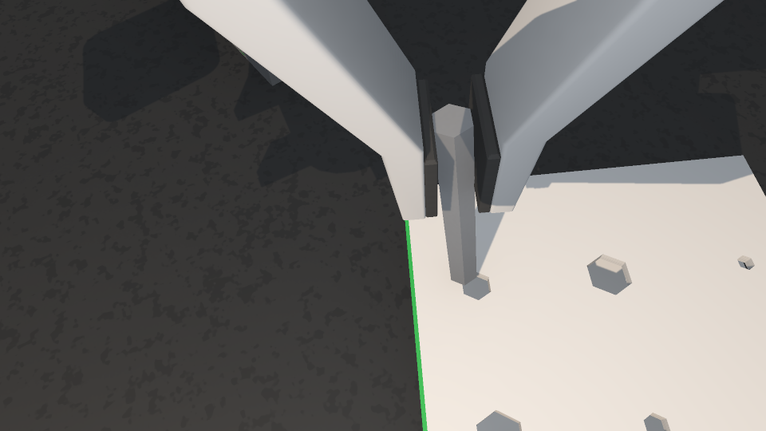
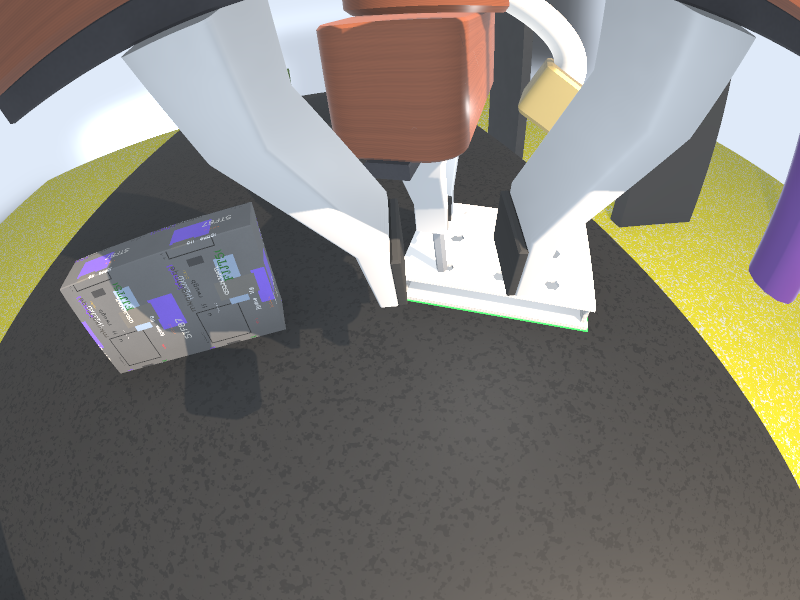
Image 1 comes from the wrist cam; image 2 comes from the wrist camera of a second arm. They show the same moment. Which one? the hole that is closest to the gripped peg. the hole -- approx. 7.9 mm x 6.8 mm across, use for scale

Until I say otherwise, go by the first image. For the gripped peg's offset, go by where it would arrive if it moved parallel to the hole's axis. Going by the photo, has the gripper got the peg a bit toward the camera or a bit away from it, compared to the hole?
A bit away from the camera, 2.6 mm.

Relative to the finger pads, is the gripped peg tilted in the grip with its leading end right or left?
Right

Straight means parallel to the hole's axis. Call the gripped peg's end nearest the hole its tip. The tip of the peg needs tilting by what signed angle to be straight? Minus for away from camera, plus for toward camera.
-2°
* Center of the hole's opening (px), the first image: (476, 285)
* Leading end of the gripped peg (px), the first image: (462, 272)
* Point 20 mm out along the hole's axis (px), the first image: (483, 251)
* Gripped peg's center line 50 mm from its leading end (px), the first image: (452, 139)
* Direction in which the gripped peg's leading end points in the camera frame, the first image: [0.17, 0.54, 0.83]
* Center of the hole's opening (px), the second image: (448, 267)
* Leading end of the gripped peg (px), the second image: (442, 268)
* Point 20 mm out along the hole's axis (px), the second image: (448, 243)
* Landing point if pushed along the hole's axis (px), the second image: (441, 269)
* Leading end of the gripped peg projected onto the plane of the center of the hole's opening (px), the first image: (462, 272)

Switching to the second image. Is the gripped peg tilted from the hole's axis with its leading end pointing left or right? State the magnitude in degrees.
Right, 5°

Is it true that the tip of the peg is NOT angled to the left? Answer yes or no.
yes
